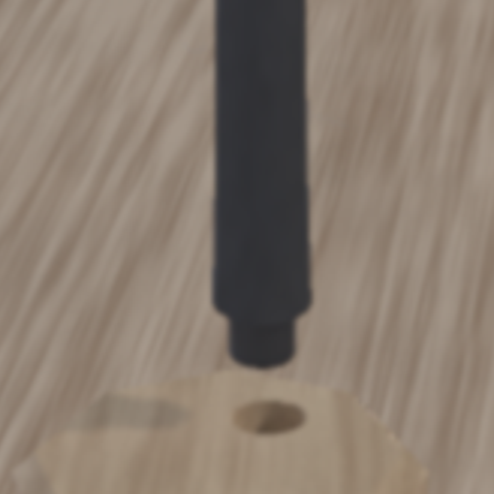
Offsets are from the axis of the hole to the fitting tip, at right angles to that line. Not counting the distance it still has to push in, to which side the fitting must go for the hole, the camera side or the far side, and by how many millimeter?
To the far side, 2 mm.
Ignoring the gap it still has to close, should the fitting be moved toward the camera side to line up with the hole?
No
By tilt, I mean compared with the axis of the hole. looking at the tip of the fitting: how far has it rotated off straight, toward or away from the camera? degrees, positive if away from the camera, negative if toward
+5°
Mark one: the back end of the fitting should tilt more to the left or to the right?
left
